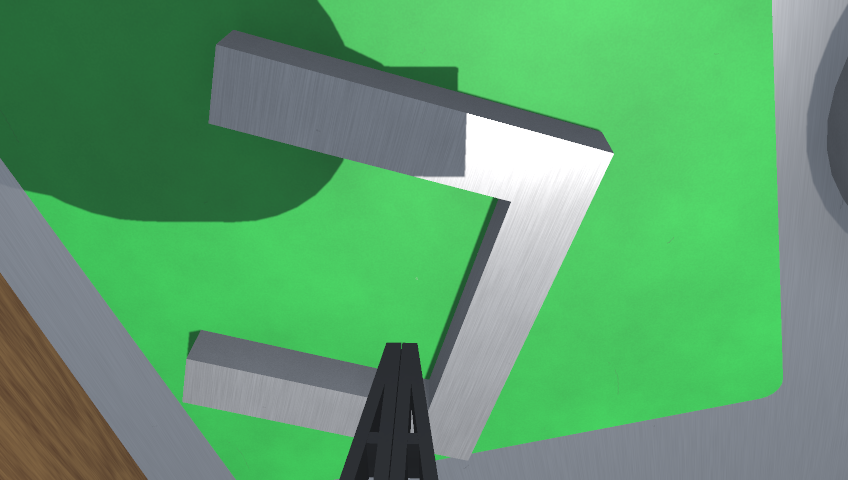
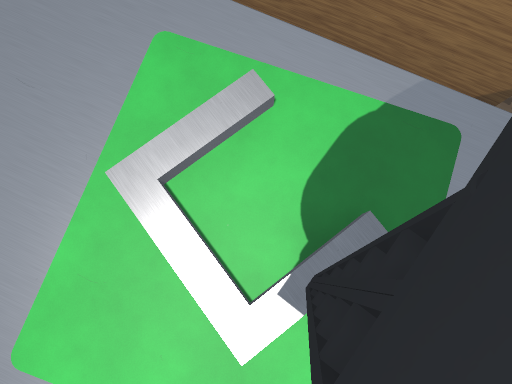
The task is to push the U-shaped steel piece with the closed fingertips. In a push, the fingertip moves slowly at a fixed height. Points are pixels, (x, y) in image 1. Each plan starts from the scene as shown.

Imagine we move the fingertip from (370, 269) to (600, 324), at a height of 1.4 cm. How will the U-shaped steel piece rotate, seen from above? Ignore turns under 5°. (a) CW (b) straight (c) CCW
a

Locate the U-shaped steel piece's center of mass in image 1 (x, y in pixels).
(407, 289)

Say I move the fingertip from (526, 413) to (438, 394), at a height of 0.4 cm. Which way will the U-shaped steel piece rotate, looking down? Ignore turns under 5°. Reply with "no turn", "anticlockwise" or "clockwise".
clockwise

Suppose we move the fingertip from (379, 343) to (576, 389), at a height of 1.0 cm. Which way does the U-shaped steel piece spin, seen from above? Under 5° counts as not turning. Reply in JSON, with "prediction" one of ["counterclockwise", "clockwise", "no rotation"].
{"prediction": "counterclockwise"}

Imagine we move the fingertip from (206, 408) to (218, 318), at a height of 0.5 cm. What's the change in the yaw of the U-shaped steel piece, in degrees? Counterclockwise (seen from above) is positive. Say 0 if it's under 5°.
-14

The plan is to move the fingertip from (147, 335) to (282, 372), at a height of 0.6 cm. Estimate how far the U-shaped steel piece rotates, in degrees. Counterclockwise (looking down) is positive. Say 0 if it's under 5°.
15

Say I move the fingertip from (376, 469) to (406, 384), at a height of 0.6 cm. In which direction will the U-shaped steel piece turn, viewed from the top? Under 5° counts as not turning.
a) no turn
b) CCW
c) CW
a

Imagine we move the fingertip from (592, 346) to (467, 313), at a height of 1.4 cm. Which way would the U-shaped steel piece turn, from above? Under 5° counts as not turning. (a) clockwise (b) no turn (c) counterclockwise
b

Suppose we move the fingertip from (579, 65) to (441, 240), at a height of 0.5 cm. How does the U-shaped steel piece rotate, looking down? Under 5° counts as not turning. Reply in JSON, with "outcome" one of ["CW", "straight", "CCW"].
{"outcome": "straight"}
